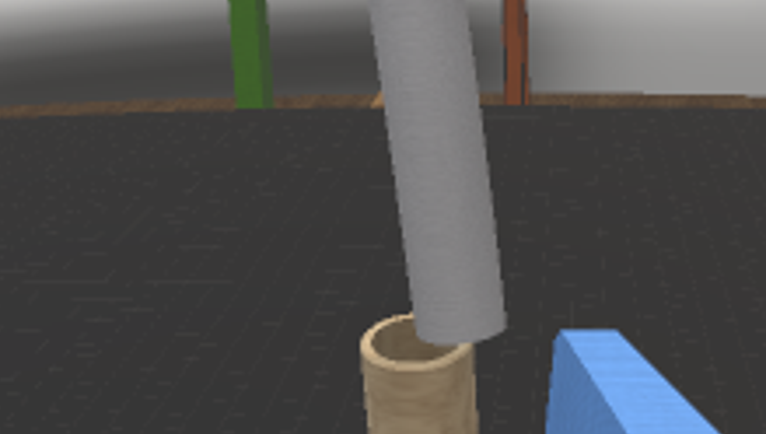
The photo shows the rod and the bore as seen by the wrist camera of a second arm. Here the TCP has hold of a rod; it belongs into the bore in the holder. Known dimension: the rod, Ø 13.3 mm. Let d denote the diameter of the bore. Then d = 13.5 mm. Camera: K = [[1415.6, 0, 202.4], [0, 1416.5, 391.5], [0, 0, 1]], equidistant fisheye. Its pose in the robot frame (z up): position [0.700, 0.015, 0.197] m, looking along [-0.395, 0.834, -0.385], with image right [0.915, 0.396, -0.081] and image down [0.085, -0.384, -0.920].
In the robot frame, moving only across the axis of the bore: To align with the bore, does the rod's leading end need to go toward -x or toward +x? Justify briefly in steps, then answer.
Move to the right ≈ -6.7 mm, along [0.96, 0.27, 0.04]
Move away from the viewer ≈ 1.1 mm, along [-0.28, 0.95, 0.15]
x: -6.7 × 0.96 + 1.1 × -0.28 = -6.7 mm
=> -x
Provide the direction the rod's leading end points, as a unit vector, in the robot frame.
[0.10, 0.00, -0.99]
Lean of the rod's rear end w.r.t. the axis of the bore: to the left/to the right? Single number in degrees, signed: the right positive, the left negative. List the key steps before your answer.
Leading end at [461, 328]
30 mm back along its center line: [435, 127]
If it were straight, that would be at [448, 137]
The difference has a component of 11.8 px to the left
At about 7.2 px/mm, that's 11.8 / 7.2 = 1.6 mm
Its rear end leans asin(1.6 / 30) = 3° that way, so its leading end points to the right
=> -3
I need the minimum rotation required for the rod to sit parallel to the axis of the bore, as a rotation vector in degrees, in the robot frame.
[9, 6, 1]
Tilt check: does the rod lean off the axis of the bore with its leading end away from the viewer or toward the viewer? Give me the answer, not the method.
Toward
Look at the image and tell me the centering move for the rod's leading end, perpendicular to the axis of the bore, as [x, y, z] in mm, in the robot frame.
[-6.7, -0.7, -0.1]
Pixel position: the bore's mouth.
[416, 339]
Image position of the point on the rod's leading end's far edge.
[459, 314]
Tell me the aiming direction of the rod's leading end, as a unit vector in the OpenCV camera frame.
[0.17, 0.92, 0.34]
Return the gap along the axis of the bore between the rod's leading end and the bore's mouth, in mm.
1.9
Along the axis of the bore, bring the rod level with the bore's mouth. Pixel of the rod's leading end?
[461, 340]
